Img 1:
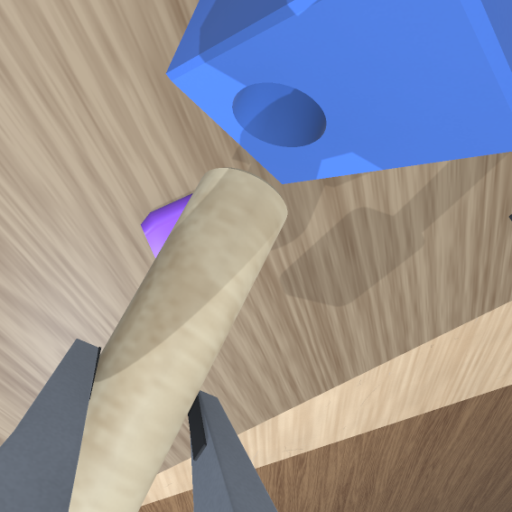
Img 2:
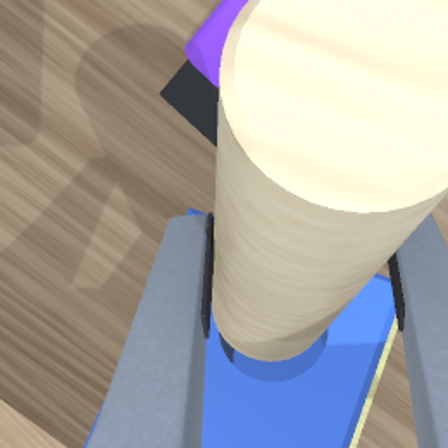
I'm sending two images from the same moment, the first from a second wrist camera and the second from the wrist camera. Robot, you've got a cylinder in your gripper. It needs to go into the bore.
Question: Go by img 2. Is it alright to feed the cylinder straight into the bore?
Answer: Not yet. Tilt the cylinder's rear end 7.0° to the left and 3.6° toward the top of the picture, pivoting on its tip. Move the cylinder 0.8 mm toward the top of the picture. Then guide it straight in.
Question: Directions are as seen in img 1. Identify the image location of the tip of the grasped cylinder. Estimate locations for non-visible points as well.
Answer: [244, 196]
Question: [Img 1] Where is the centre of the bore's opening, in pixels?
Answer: [277, 117]
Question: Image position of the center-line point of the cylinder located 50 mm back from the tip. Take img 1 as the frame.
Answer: [162, 347]
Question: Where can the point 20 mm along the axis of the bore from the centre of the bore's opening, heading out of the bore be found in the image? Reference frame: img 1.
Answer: [253, 175]
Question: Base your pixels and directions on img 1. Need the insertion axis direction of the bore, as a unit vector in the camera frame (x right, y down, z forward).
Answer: [0.39, -0.91, 0.14]
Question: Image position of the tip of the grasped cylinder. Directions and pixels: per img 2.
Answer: [269, 303]
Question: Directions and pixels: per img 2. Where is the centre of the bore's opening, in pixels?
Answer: [273, 326]
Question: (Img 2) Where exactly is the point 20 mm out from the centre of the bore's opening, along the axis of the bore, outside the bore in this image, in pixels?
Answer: [269, 308]
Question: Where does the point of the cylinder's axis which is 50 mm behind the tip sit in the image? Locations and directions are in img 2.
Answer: [292, 248]
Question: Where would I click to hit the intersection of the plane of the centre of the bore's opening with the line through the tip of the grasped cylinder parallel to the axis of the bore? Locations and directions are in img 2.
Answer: [274, 329]
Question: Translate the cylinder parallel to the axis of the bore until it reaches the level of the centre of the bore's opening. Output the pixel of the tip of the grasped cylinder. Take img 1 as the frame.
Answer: [277, 115]
